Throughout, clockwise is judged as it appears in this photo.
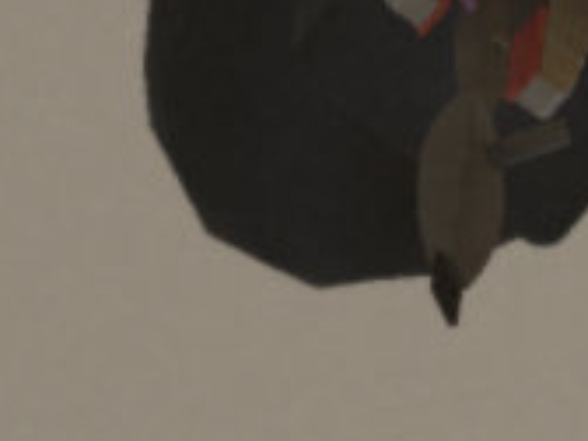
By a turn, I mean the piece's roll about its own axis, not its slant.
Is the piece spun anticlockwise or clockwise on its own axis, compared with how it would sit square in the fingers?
Clockwise
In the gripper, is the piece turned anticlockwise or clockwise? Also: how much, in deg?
Clockwise, 28 degrees
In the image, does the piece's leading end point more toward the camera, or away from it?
Toward
